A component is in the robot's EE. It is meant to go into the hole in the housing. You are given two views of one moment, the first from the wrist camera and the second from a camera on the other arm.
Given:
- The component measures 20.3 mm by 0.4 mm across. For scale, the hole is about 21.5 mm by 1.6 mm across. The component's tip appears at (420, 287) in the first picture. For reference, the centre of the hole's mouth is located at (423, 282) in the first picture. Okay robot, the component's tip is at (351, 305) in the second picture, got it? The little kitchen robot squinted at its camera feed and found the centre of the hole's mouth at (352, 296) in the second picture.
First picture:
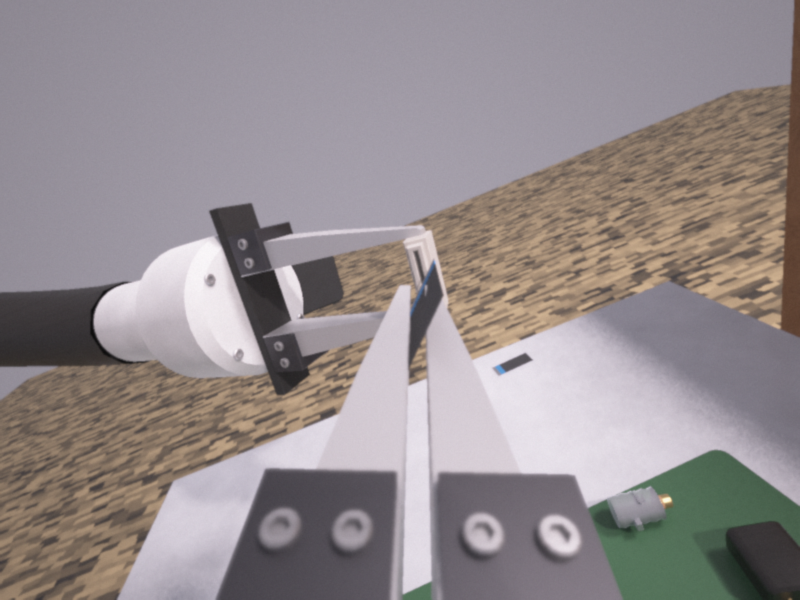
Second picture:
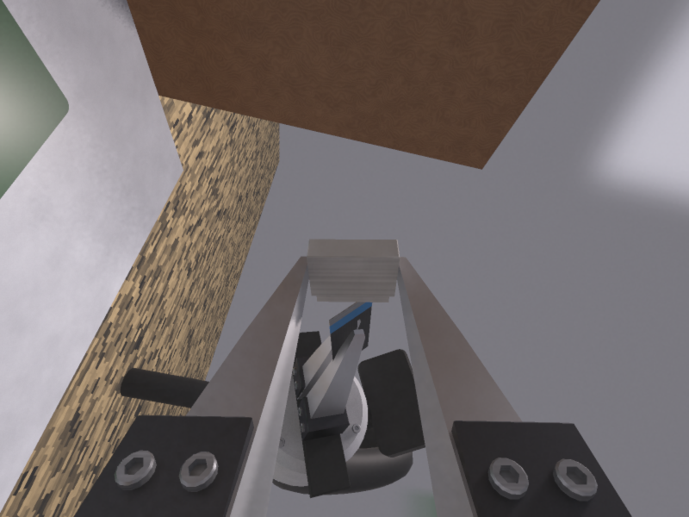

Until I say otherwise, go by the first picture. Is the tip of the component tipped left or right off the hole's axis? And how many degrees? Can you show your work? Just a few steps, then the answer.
Tip at (420, 287)
30 mm back along its center line: (421, 314)
If it were straight, that would be at (407, 316)
The difference has a component of 13.7 px right
At about 4.02 px/mm, that's 13.7 / 4.02 = 3.4 mm
Its rear end leans asin(3.4 / 30) = 7° that way, so its tip points left
Answer: left, 7 degrees
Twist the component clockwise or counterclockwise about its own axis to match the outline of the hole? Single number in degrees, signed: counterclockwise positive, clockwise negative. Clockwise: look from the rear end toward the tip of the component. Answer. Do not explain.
38
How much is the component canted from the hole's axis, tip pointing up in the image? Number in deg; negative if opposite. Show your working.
Tip at (420, 287)
30 mm back along its center line: (421, 314)
If it were straight, that would be at (407, 316)
The difference has a component of 3.0 px up in the image
At about 3.84 px/mm, that's 3.0 / 3.84 = 0.8 mm
Its rear end leans asin(0.8 / 30) = 2° that way, so its tip points down in the image
Answer: -2
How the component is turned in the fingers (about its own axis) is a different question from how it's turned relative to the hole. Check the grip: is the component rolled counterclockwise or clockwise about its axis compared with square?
clockwise
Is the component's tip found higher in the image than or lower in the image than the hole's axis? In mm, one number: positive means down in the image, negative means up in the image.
0.5
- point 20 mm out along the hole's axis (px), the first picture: (416, 299)
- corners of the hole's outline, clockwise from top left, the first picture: (412, 251), (417, 250), (433, 312), (428, 313)
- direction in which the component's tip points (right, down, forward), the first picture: [0.04, -0.25, 0.97]
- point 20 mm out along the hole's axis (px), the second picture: (352, 328)
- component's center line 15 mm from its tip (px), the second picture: (351, 325)
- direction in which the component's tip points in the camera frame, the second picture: [-0.01, -0.63, -0.78]
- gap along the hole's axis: 4.4 mm
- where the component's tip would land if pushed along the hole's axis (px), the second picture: (351, 297)
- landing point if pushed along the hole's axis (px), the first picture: (422, 284)
